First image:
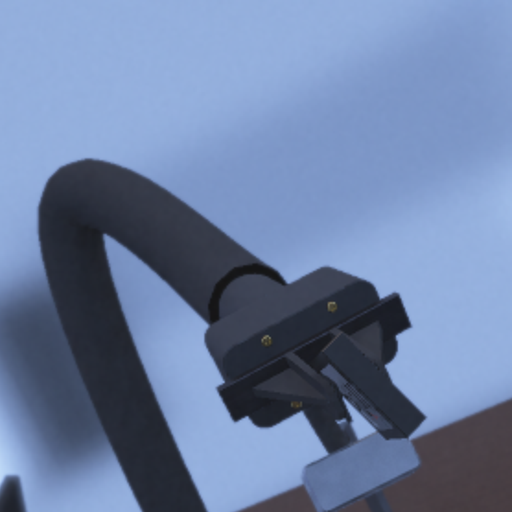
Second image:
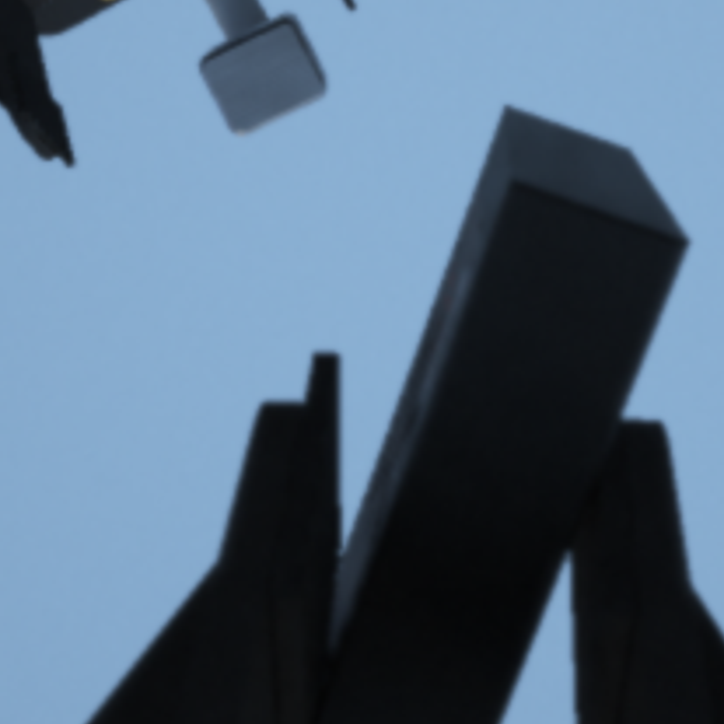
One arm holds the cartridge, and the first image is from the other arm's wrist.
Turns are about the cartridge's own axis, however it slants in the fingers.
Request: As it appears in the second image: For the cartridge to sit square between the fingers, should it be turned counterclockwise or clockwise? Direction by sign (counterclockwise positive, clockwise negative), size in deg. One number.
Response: 17
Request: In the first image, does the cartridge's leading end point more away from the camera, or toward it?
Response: Toward
